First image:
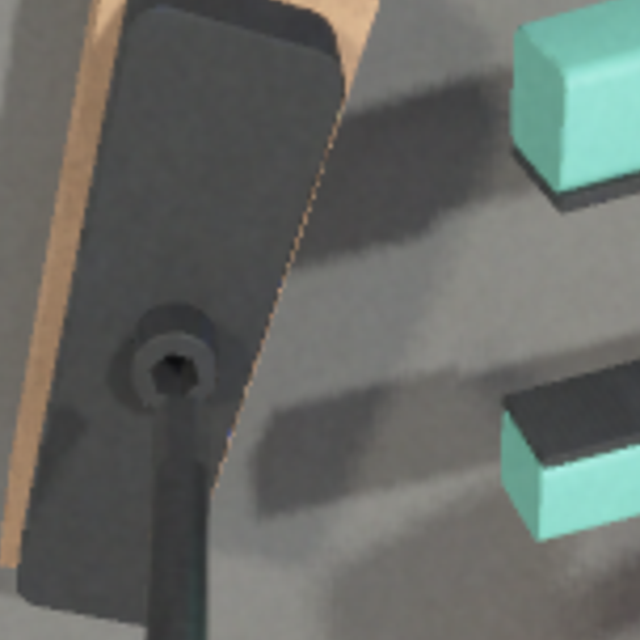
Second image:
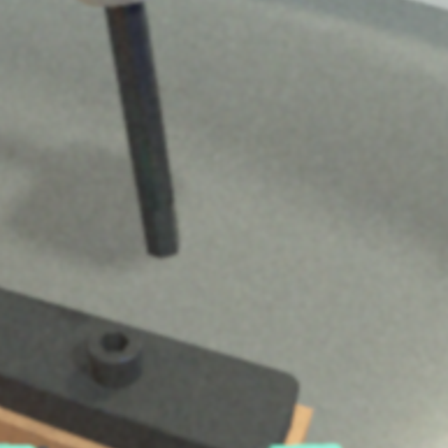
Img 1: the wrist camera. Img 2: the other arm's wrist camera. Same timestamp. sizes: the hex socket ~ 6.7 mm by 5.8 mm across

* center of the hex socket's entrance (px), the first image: [174, 376]
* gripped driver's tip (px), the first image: [181, 413]
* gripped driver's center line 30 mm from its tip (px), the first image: [176, 626]
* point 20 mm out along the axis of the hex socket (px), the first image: [175, 471]
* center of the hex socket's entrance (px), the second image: [114, 342]
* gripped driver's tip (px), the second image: [164, 251]
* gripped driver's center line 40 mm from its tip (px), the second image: [129, 32]
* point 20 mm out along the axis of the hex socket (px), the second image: [109, 261]
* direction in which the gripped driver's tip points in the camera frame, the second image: [0.14, 0.76, 0.64]
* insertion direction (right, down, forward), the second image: [0.01, 0.73, 0.68]
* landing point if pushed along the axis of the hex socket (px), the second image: [164, 350]
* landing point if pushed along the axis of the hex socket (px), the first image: [180, 298]
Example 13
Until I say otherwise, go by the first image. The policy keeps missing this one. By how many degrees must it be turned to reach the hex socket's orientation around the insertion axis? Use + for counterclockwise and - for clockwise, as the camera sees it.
-14°
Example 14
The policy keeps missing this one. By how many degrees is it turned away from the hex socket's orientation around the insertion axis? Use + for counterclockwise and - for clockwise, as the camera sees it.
14°
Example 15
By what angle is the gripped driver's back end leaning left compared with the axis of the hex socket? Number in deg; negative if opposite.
1
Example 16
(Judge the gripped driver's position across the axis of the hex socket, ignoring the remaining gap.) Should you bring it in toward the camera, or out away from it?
Out away from it
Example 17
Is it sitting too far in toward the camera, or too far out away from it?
Too far in toward the camera
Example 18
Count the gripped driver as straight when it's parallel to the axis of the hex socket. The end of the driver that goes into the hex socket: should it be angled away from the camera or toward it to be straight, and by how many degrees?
Away from the camera, 8°
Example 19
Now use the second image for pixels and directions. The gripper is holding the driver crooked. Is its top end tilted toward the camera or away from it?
away
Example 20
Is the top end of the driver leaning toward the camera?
No
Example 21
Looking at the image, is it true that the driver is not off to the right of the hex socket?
No
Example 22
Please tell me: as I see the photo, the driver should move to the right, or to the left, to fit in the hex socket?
To the left
